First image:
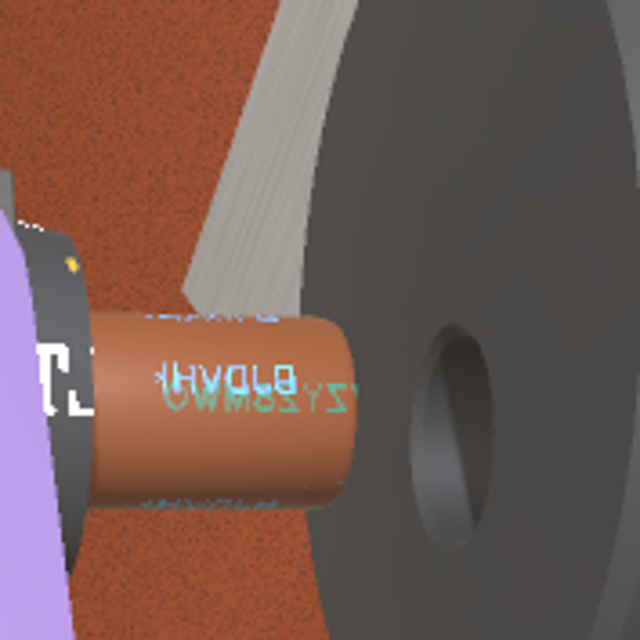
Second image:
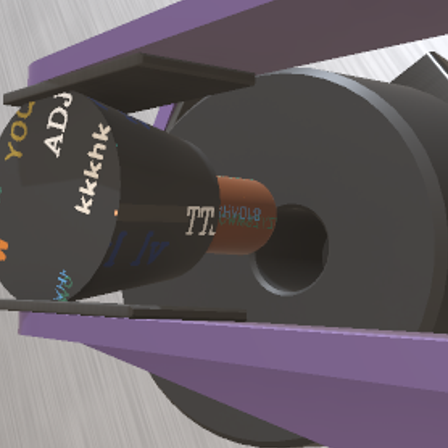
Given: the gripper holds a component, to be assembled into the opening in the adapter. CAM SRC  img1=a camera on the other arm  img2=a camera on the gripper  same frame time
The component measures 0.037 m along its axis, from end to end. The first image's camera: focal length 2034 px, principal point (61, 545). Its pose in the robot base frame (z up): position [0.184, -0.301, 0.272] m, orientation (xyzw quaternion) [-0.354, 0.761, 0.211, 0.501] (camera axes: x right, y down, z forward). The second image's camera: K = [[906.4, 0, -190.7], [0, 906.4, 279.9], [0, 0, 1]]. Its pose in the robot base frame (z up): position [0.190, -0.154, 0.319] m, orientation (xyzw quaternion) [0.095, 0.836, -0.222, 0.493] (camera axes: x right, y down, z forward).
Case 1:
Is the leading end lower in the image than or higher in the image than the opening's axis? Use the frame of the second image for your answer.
Higher
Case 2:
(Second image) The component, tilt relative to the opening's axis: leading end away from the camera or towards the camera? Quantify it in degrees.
0 degrees
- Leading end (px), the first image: (327, 414)
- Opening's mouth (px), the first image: (450, 438)
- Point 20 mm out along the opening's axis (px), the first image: (135, 435)
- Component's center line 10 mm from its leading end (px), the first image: (162, 412)
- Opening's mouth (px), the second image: (287, 249)
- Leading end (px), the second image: (245, 217)
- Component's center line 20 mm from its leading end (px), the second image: (141, 207)
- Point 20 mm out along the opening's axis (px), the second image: (189, 242)
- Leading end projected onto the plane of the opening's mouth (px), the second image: (289, 221)
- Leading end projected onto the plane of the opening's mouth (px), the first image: (475, 415)
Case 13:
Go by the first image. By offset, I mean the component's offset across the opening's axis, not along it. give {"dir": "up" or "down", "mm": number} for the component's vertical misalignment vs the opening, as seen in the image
{"dir": "up", "mm": 1}
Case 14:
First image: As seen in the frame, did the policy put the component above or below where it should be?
Above
